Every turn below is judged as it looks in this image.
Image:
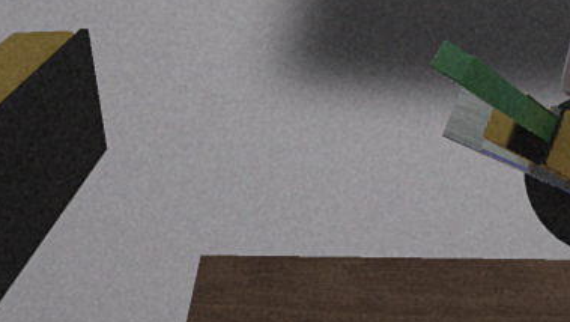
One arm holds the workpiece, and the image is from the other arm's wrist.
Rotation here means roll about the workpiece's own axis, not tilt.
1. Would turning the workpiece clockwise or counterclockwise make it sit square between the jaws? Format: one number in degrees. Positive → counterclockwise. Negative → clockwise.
9
